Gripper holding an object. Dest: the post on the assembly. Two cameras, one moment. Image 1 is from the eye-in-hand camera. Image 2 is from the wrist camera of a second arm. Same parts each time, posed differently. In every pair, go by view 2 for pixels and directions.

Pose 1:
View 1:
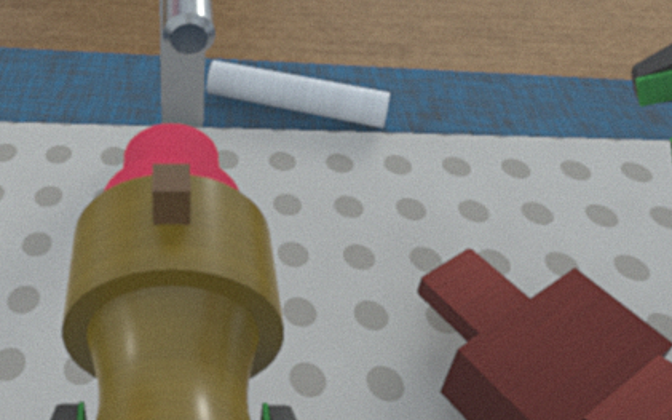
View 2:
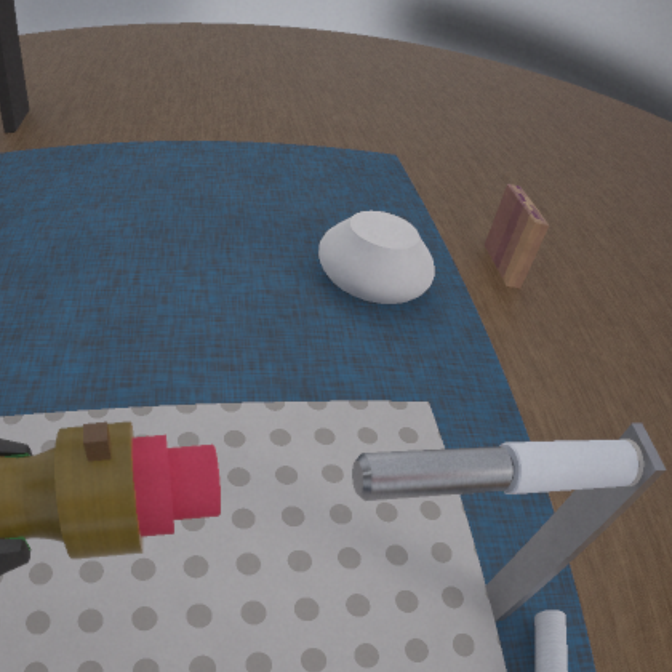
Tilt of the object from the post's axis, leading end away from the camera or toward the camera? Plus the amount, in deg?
0°
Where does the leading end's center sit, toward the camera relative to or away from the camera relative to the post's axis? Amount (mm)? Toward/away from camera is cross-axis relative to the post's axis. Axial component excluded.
Away, 5.2 mm
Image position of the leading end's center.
(216, 480)
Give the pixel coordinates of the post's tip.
(357, 477)
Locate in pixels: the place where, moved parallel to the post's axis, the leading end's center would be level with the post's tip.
(351, 470)

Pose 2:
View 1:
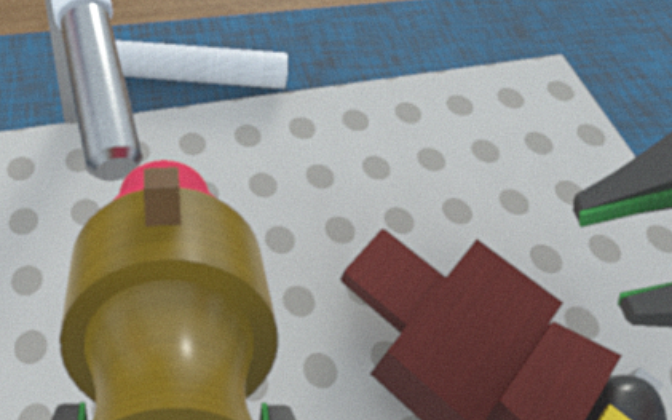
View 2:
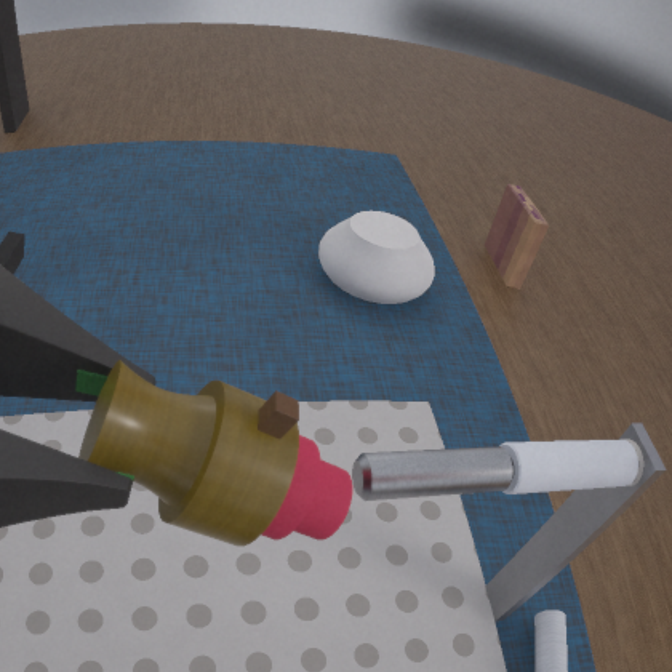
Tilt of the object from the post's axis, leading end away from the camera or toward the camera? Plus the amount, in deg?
Away, 17°
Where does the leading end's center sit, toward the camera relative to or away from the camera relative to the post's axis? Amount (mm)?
Toward, 6.3 mm
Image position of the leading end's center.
(330, 504)
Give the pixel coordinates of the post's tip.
(357, 477)
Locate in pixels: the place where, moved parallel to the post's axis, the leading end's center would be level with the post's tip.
(366, 501)

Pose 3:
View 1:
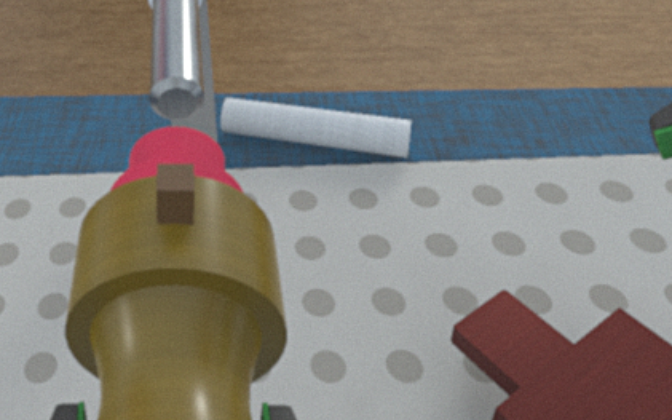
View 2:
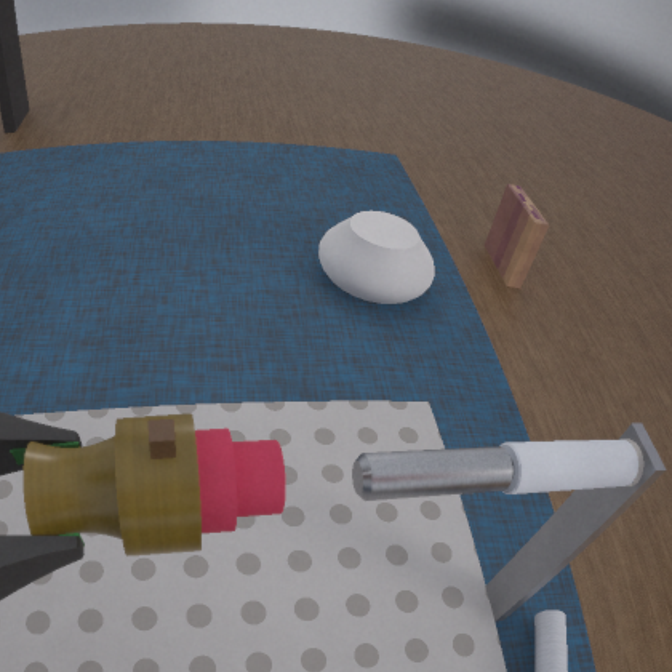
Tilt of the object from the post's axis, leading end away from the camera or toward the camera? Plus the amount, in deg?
Toward, 1°
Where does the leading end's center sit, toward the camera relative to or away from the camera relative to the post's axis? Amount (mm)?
Toward, 2.7 mm
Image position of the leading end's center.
(278, 476)
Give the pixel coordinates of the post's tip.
(357, 477)
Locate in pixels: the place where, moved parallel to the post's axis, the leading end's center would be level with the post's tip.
(360, 471)

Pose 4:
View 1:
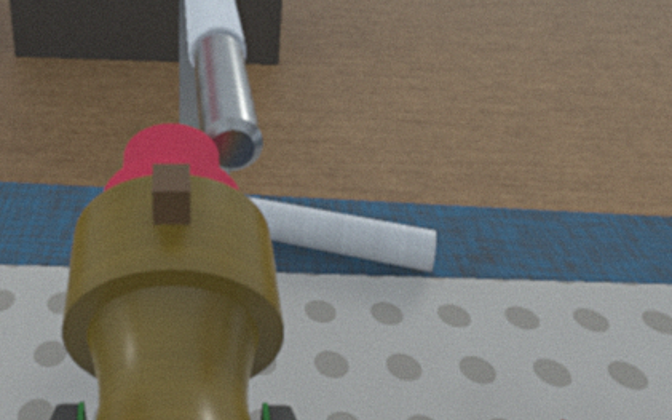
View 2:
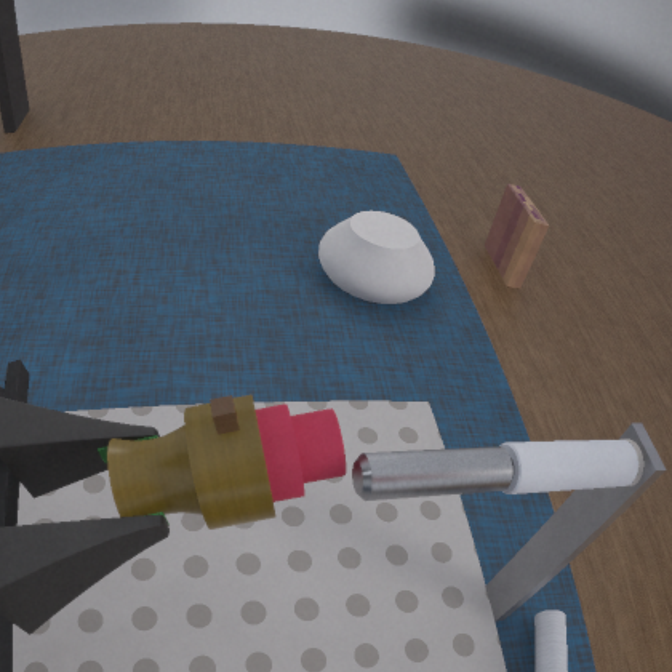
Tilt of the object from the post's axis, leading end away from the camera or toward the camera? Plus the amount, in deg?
Toward, 10°
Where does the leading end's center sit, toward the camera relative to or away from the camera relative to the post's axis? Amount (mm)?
Away, 8.2 mm
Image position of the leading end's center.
(338, 442)
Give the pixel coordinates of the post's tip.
(357, 477)
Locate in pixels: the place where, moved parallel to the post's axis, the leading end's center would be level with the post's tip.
(346, 441)
